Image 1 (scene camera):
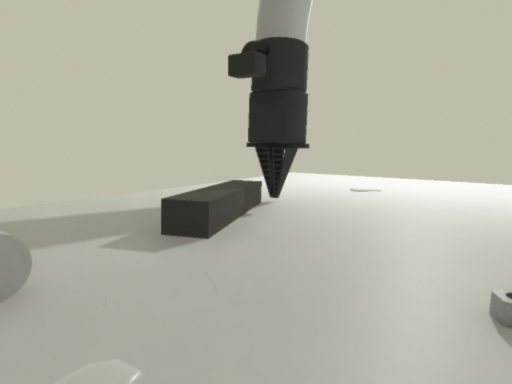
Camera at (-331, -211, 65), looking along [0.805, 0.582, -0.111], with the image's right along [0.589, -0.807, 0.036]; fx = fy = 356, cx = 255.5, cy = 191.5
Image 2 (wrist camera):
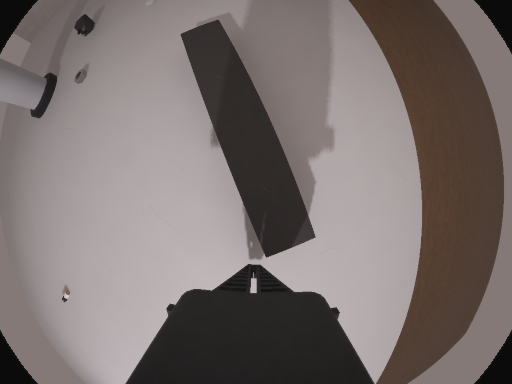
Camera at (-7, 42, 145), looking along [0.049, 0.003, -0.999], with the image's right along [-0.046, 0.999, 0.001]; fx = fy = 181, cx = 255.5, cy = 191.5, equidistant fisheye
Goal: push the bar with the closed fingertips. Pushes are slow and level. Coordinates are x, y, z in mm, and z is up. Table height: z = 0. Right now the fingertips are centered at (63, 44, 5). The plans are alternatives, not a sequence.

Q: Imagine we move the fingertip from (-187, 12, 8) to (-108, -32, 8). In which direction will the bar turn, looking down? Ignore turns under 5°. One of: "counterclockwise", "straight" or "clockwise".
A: counterclockwise

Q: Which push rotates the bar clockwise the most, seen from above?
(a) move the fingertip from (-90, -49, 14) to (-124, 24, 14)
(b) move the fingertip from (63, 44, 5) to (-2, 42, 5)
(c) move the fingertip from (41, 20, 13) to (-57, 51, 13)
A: (a)

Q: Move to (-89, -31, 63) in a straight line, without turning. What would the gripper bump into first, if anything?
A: Nothing
